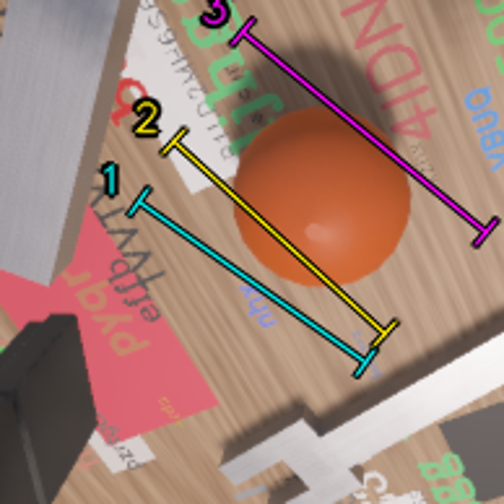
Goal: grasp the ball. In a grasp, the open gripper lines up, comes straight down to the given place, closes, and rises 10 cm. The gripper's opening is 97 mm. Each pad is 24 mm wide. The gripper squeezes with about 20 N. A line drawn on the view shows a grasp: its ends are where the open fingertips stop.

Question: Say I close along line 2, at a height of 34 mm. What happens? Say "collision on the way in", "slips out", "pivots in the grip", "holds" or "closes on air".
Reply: holds
